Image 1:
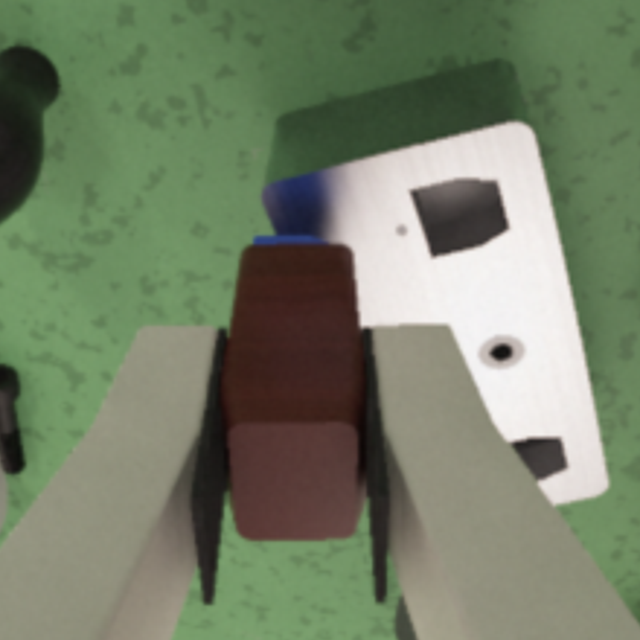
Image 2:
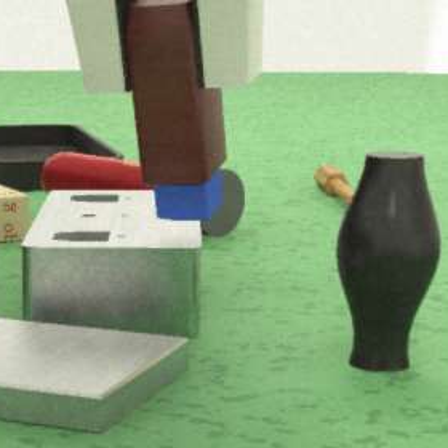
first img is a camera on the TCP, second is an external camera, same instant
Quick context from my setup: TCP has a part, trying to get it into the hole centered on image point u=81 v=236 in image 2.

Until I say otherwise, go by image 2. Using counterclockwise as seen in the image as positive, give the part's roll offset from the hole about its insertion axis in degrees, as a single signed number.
-17.0

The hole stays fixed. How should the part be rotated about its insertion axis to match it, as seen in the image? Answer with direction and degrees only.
counterclockwise 17.0 degrees

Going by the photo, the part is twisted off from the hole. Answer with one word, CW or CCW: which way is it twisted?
CW

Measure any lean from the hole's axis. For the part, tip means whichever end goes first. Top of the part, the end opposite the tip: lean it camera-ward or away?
Away

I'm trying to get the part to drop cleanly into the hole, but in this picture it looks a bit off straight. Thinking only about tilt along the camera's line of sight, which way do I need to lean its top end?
Away from the camera

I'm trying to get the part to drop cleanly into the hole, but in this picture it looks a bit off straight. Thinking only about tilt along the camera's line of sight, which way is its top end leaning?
Toward the camera

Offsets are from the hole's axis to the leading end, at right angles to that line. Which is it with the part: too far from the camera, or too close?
Too close to the camera, 1 mm.

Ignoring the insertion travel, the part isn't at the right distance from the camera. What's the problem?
It's too close to the camera.

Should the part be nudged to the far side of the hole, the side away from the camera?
Yes

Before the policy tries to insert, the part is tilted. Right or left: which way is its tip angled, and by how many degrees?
Right, 7.1 degrees

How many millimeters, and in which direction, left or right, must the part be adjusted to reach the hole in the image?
25 mm, left
